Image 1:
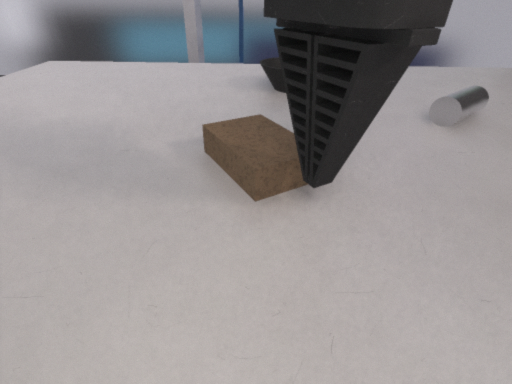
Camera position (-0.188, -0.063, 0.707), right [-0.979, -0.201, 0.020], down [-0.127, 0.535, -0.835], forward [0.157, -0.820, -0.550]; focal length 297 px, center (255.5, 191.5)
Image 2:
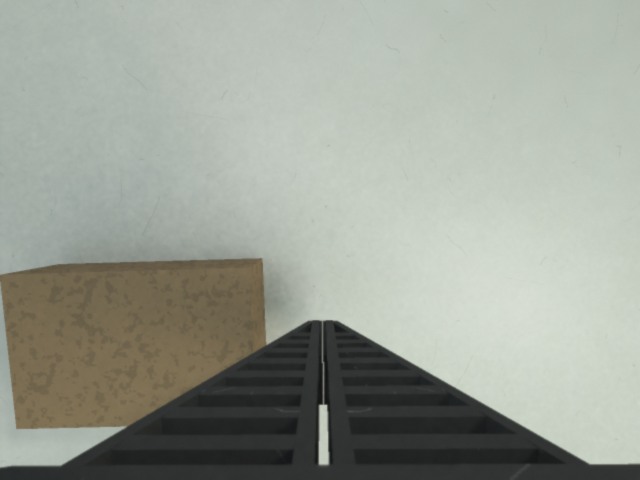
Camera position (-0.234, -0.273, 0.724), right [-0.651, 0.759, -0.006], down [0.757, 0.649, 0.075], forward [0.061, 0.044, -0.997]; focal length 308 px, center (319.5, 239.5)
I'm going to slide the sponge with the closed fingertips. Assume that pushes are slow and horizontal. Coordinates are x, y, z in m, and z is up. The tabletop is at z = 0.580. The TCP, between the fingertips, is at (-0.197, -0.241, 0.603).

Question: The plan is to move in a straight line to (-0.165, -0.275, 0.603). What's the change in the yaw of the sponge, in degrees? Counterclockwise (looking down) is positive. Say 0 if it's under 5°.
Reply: 0
